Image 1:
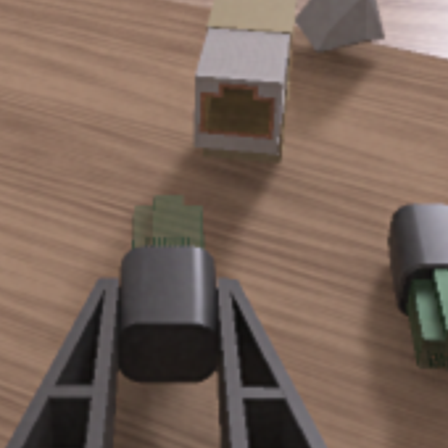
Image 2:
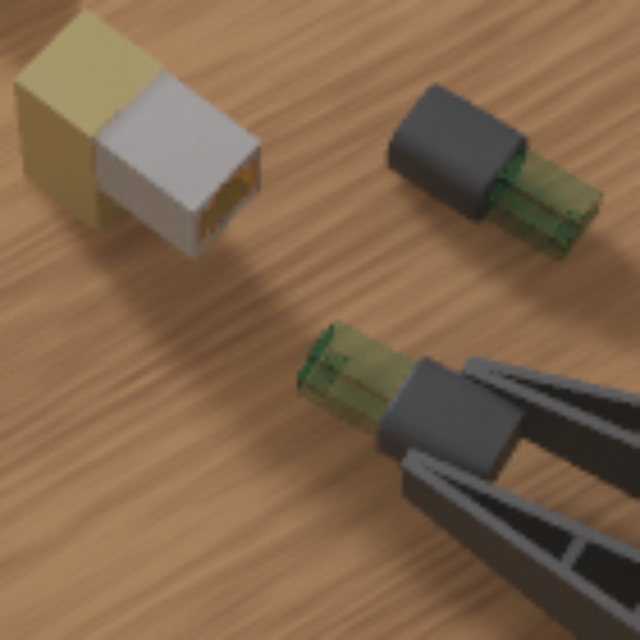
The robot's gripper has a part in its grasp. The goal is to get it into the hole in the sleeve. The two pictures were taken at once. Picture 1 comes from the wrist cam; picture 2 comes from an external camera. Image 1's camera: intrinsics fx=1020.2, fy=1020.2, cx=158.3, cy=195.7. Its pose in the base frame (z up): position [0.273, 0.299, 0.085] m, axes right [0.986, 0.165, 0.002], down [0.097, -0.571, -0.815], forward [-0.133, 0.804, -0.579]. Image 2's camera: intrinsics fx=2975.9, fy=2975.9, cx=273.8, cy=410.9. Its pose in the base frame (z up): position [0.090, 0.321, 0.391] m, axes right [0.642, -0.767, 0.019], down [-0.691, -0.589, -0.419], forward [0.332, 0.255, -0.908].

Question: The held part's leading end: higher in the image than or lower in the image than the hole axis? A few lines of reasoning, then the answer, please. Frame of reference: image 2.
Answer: Tip at (315, 356), hole at (227, 201)
Gap along the axis ≈ 25.3 mm
Pushed straight in, it lands at (189, 261)
Its miss has a component of 70.1 px toward the bottom of the picture
Scale that way ≈ 6.45 px/mm
Offset = 70.1 / 6.45 = 10.9 mm
=> Lower
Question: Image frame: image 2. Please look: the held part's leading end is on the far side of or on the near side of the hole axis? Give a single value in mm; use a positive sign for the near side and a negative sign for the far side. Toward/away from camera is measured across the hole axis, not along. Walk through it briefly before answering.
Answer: Image 2: tip at (315, 356), hole at (227, 201)
Image 1: tip at (168, 220), hole at (236, 115)
Let g be the gap along the axis, d the offset away from image 2's camera, and s the offset downward in image 2
s ≈ 10.9 mm
In image 2 it looks 25.0 mm out along the axis: 0.95 g + 0.31 d = 25.0
In image 1 it looks 19.9 mm out along the axis: 0.52 g + 0.75 d + 0.42 s = 19.9
Solving: g = 25.4 mm, d = 2.8 mm
=> -2.8
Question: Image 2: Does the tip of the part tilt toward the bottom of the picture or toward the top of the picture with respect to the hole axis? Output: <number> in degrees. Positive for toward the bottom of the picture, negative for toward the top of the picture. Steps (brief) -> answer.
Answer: Tip at (315, 356)
30 mm back along its center line: (485, 448)
If it were straight, that would be at (468, 472)
The difference has a component of 29.0 px toward the top of the picture
At about 6.61 px/mm, that's 29.0 / 6.61 = 4.4 mm
Its tail end leans asin(4.4 / 30) = 8° that way, so its tip points toward the bottom of the picture
=> 8
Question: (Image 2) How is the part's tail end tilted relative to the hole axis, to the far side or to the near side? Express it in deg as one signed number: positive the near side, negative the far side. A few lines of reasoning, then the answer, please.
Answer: If it were straight, the part would be seen about 75° from end-on
It's seen about 78° from end-on
Its tail end leans 78 - 75 = 3° to the far side, so its tip points to the near side
=> -3
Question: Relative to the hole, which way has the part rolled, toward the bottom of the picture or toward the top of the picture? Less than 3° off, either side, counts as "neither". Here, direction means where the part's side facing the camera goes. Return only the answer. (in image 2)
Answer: neither
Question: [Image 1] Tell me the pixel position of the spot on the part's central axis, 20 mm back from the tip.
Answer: (167, 295)
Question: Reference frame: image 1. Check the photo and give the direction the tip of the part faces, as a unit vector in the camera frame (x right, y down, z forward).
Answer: [0.01, -0.57, 0.82]
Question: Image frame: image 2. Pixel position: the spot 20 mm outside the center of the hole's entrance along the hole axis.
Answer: (327, 276)
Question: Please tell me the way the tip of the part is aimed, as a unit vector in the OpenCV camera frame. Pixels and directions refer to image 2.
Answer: [-0.86, -0.47, 0.21]
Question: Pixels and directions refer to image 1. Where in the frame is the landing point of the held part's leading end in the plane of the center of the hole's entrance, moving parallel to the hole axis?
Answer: (188, 142)
